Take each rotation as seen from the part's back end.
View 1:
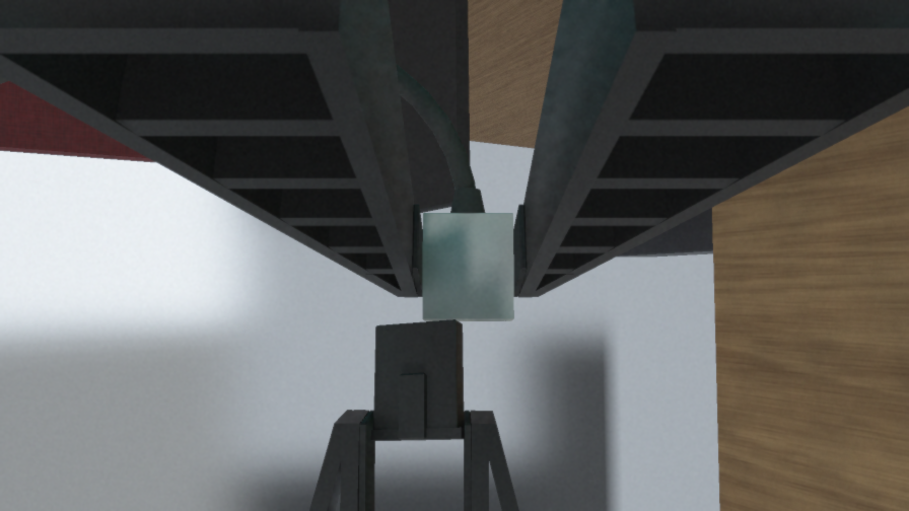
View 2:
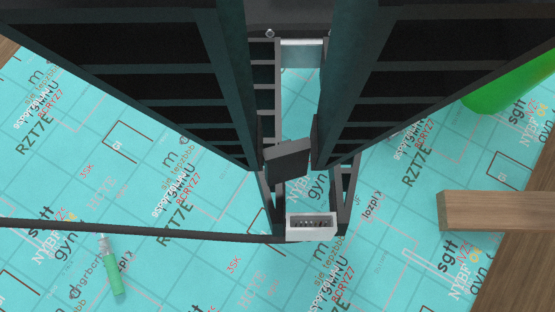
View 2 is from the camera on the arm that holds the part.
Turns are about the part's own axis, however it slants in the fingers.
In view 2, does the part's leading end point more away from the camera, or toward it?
Away

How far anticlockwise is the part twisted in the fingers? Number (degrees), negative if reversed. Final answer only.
18.1
